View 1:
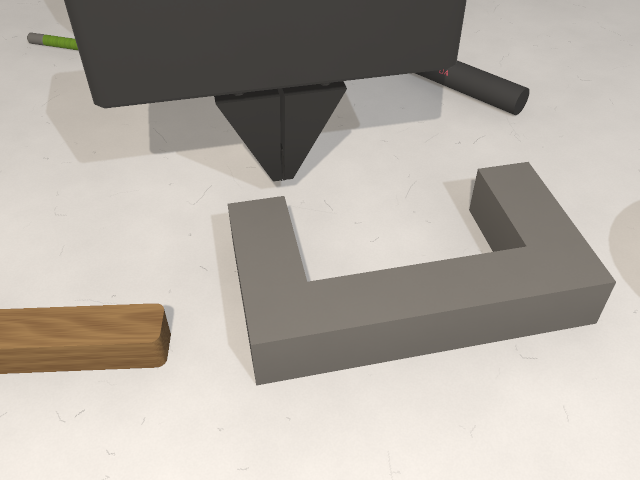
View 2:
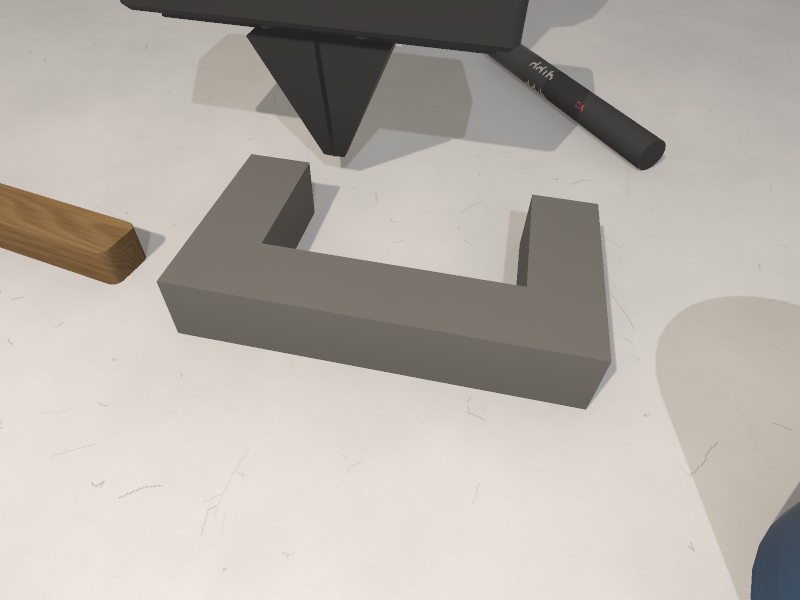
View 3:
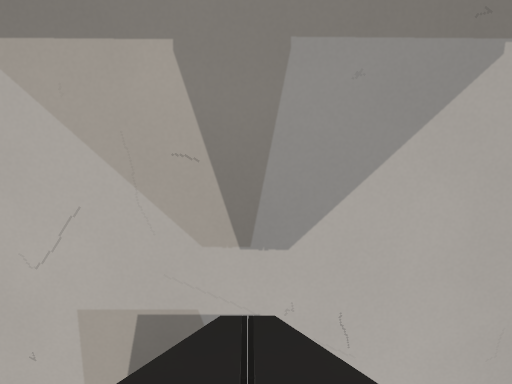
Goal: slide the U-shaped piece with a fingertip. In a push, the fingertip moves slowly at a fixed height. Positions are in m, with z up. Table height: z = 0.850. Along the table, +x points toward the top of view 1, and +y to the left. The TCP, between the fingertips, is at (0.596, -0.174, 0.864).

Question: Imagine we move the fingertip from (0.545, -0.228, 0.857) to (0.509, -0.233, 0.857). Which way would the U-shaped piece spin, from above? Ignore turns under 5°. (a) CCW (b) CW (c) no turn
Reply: c
